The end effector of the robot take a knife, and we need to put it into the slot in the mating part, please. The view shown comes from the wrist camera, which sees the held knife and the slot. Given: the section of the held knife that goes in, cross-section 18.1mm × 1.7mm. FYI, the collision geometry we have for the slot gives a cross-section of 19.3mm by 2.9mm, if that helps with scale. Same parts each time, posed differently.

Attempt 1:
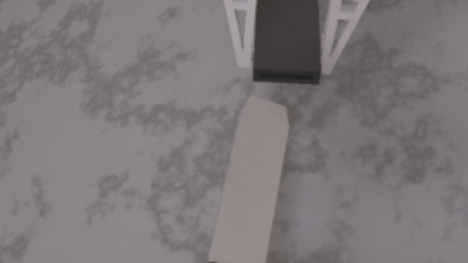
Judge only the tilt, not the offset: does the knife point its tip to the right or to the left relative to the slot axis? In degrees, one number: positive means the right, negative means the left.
8

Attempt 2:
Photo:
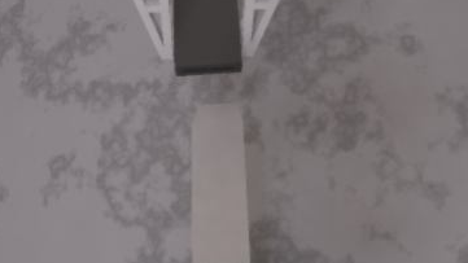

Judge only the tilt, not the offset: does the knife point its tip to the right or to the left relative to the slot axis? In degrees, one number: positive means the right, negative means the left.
2

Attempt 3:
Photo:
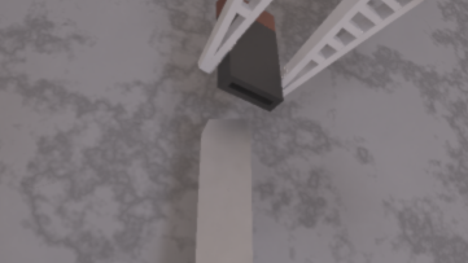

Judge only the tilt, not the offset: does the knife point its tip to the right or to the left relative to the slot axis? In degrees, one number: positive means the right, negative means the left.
2

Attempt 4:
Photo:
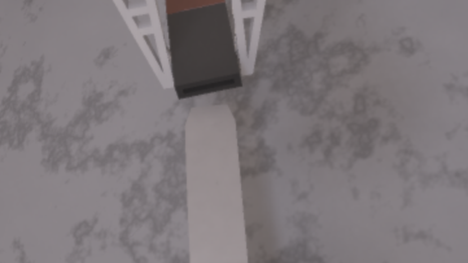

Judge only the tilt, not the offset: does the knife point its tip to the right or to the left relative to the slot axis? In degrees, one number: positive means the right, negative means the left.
5

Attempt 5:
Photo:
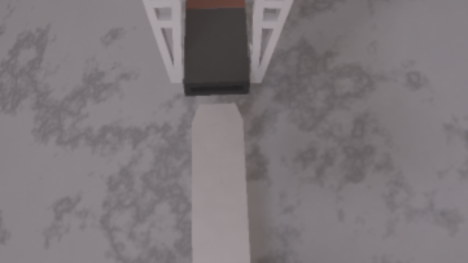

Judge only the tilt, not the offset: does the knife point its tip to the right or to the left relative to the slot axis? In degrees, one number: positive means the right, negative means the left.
0

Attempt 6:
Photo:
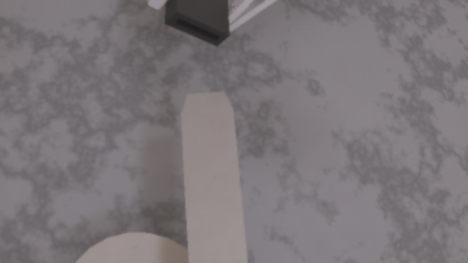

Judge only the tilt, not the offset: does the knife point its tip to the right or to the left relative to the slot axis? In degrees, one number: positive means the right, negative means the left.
-1

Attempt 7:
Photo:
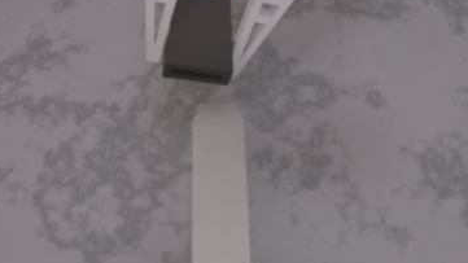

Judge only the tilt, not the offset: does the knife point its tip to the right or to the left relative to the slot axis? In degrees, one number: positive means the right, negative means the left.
0

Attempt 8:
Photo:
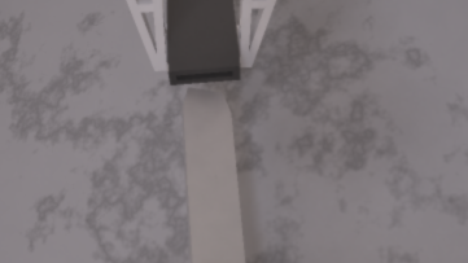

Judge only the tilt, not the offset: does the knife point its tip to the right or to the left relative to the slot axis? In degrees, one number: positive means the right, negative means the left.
0
